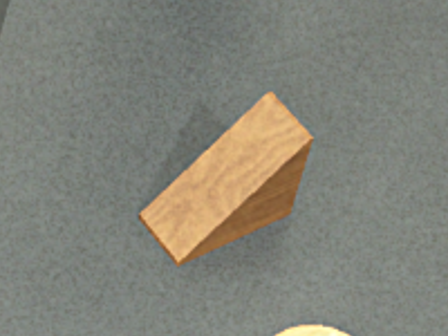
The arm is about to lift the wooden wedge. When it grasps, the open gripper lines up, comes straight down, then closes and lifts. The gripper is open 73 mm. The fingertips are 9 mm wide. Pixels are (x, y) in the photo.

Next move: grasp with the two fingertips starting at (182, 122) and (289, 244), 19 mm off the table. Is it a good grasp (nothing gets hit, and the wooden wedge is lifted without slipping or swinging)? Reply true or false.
true
